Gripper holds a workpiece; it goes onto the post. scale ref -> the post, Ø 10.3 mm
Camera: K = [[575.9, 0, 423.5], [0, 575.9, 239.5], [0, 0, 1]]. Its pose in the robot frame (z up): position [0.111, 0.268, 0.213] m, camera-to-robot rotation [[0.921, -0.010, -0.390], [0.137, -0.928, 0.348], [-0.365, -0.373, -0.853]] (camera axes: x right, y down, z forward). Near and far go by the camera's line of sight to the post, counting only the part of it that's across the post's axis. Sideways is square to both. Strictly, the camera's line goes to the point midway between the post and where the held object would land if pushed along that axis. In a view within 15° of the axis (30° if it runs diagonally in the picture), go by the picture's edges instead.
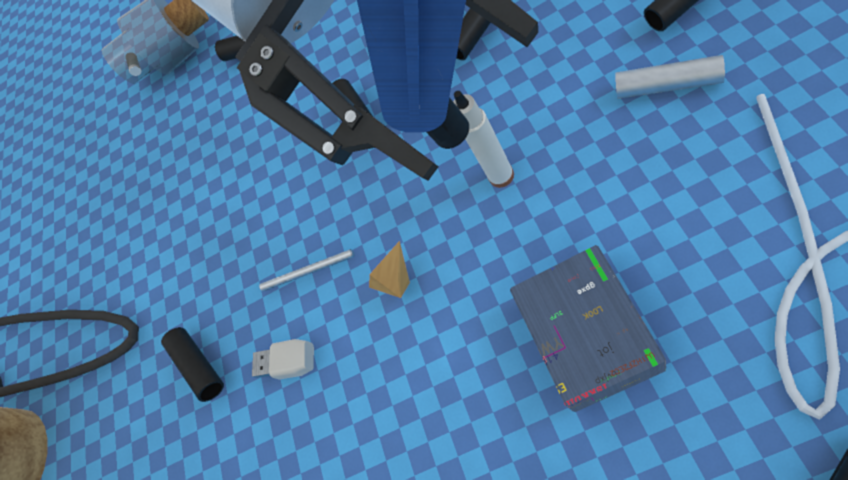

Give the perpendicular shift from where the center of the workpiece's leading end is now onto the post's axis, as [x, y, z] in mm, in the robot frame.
[-3.3, 22.0, 0.0]
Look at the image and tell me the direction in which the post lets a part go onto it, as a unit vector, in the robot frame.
[0.00, 0.00, -1.00]
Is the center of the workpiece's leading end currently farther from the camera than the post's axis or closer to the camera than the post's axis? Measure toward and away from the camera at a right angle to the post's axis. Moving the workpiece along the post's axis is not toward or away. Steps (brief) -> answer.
Leading end at [452, 132], post at [457, 93]
Gap along the axis ≈ 7.3 mm
Pushed straight on, it lands at [458, 142]
Its miss has a component of 42.7 px closer to the camera
Scale that way ≈ 2.08 px/mm
Offset = 42.7 / 2.08 = 20.5 mm
Final answer: closer
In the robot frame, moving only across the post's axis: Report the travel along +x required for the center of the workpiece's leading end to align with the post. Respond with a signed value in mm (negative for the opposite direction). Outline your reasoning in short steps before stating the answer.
Move right ≈ 8.6 mm, along [0.86, 0.52, 0.00]
Move farther from the camera ≈ 20.6 mm, along [-0.52, 0.86, 0.00]
x: 8.6 × 0.86 + 20.6 × -0.52 = -3.3 mm
Final answer: -3.3
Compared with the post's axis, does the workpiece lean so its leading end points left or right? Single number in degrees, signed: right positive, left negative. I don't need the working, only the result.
+6
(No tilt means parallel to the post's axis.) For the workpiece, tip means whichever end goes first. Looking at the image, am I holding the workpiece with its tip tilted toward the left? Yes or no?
No
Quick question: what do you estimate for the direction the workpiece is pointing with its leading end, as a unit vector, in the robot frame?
[0.11, 0.03, -0.99]
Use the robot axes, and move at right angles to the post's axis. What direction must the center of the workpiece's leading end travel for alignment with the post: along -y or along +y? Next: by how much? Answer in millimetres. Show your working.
Move right ≈ 8.6 mm, along [0.86, 0.52, 0.00]
Move farther from the camera ≈ 20.6 mm, along [-0.52, 0.86, 0.00]
y: 8.6 × 0.52 + 20.6 × 0.86 = 22.2 mm
Final answer: +y, 22.2 mm
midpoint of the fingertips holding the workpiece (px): [415, 100]
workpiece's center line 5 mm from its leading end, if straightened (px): [447, 124]
